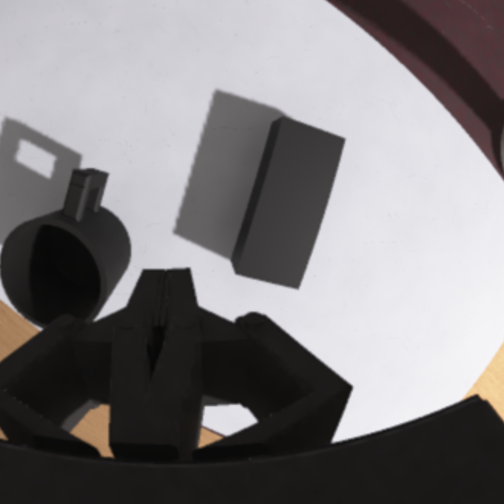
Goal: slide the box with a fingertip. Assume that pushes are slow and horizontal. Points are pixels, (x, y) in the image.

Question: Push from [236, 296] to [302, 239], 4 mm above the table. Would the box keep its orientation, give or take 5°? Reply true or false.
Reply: false
